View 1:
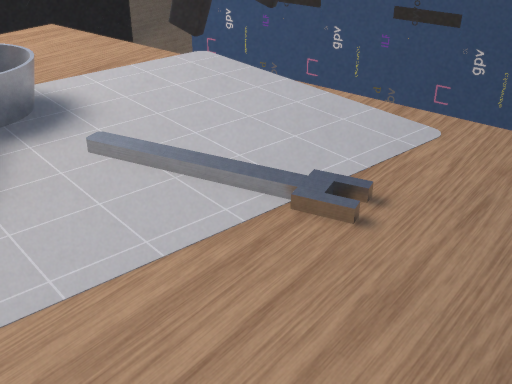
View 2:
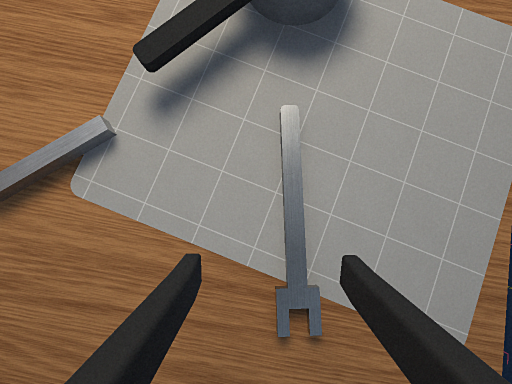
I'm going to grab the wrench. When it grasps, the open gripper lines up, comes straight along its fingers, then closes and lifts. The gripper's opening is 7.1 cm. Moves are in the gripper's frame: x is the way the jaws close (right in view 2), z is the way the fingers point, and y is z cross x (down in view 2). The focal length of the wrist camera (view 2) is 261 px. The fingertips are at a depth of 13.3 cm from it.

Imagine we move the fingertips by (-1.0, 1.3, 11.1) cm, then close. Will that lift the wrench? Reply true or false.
false

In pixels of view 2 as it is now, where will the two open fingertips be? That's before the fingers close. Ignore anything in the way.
(214, 220) and (290, 221)

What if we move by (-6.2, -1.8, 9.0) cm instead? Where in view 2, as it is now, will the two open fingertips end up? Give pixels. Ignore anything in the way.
(146, 191) and (232, 193)

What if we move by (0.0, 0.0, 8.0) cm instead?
(220, 217) and (308, 218)
